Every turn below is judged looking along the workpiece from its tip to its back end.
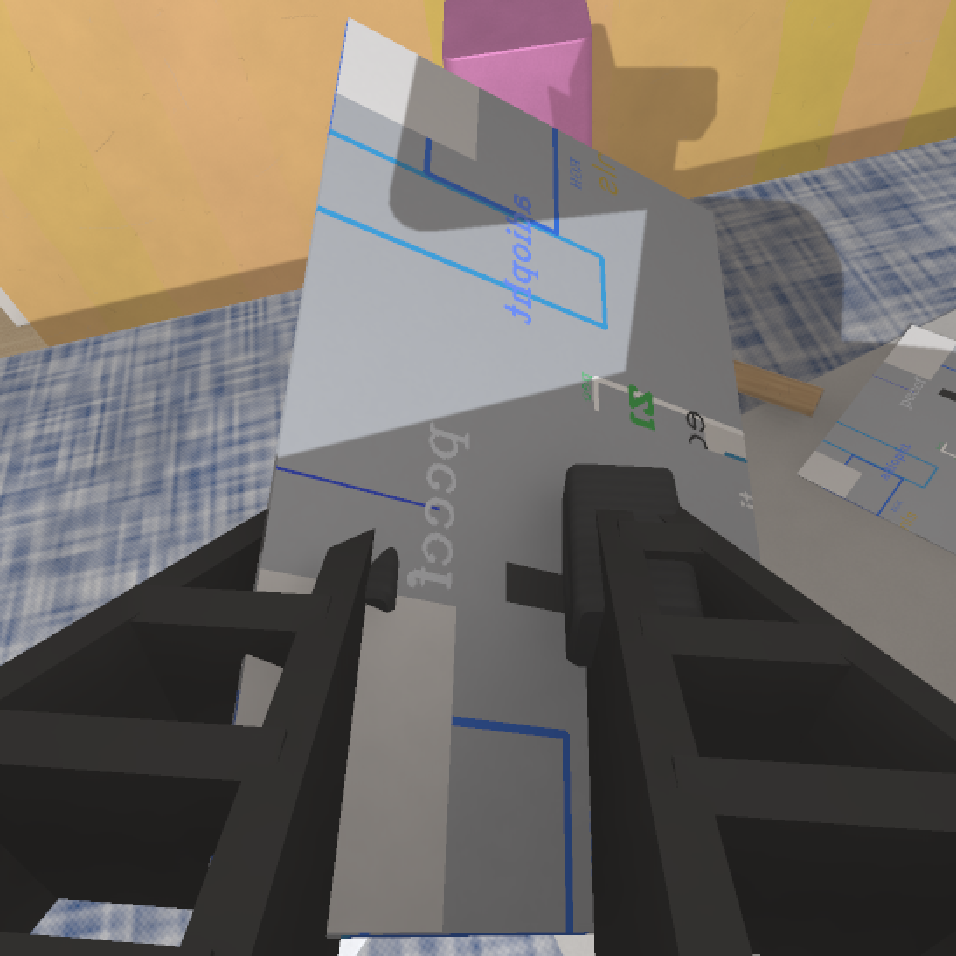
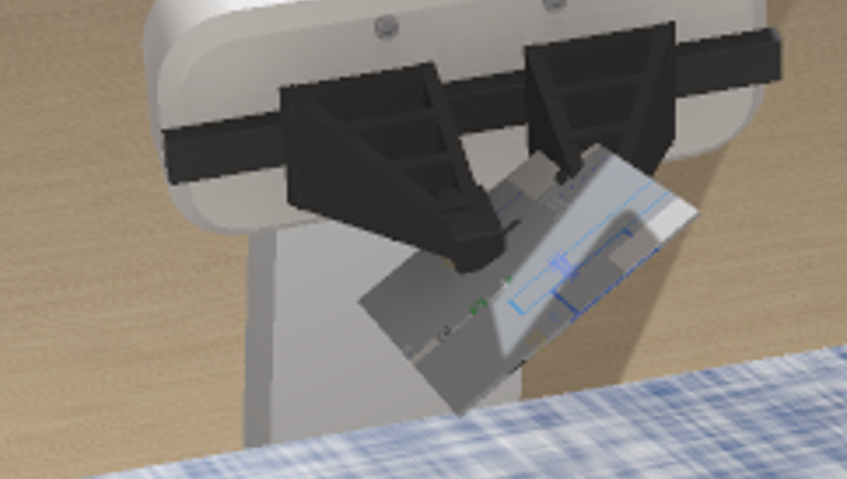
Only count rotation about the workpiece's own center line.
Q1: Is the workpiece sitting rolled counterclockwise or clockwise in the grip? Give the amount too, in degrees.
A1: counterclockwise, 30°
